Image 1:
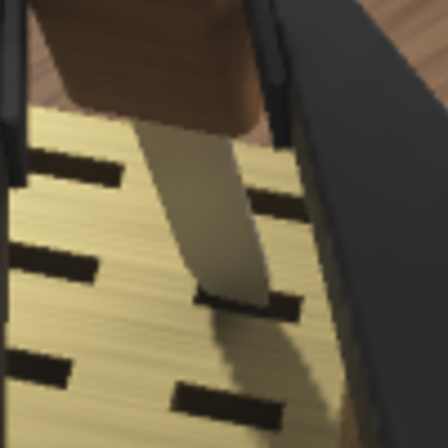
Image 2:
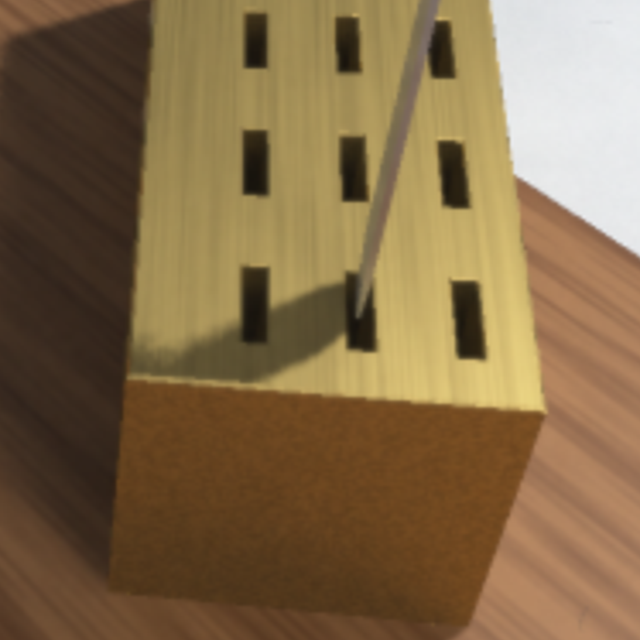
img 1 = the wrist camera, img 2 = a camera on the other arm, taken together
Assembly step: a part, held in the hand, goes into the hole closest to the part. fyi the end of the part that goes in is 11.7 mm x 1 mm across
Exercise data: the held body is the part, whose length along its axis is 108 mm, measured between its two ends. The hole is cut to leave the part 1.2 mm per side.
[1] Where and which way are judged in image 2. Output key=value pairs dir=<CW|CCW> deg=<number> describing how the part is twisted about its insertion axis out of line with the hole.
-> dir=CW deg=5
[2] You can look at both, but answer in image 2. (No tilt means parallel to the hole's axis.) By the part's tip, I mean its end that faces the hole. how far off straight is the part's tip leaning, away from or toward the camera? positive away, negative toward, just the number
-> -7°
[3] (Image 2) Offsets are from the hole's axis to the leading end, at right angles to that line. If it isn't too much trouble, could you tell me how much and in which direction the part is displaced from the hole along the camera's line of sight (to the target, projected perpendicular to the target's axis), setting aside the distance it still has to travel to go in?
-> 1.3 mm away from the camera
